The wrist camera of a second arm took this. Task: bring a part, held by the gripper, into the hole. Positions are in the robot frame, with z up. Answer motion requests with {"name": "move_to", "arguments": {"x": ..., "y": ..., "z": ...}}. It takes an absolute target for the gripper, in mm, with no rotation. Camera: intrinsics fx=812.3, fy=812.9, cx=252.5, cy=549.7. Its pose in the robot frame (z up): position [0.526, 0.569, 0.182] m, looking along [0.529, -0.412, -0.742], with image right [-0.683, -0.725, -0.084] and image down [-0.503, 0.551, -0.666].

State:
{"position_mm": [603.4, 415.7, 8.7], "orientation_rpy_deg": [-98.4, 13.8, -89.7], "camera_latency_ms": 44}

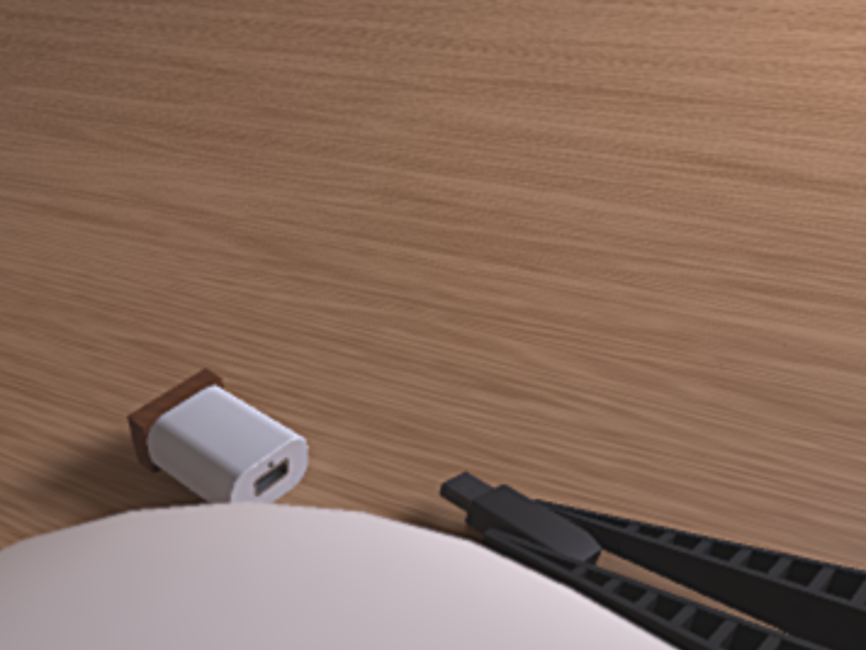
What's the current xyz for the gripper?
[603.4, 415.7, 8.7]
